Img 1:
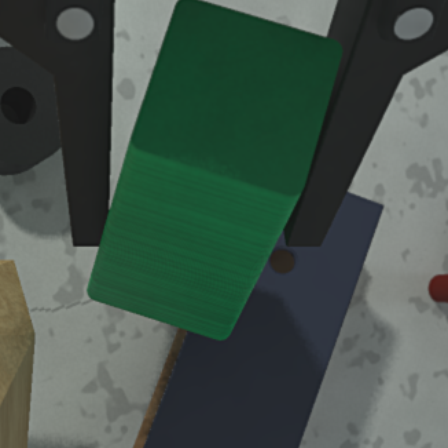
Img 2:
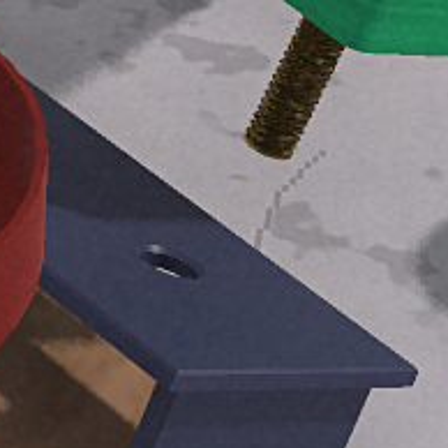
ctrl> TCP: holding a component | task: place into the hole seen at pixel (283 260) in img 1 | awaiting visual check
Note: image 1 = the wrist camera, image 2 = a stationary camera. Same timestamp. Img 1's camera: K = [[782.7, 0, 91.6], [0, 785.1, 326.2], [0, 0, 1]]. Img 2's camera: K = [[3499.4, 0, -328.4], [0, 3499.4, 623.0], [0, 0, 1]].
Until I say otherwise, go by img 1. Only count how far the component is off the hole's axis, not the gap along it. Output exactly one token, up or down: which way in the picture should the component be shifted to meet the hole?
up
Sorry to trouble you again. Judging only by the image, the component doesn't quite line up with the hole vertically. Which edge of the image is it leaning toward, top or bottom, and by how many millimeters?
Bottom, 5.3 mm
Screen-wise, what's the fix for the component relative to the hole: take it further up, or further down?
Take it further up on the screen.
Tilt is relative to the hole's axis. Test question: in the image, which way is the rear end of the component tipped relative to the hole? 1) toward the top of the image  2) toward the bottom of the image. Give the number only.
1
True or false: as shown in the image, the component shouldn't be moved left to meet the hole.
True
